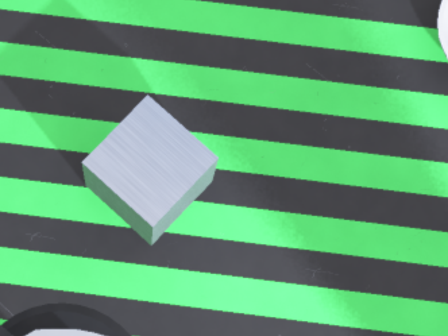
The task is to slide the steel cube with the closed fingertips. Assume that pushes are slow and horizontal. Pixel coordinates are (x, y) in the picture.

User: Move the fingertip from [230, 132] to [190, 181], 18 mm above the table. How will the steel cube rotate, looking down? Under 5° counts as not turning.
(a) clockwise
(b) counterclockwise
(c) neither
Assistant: a
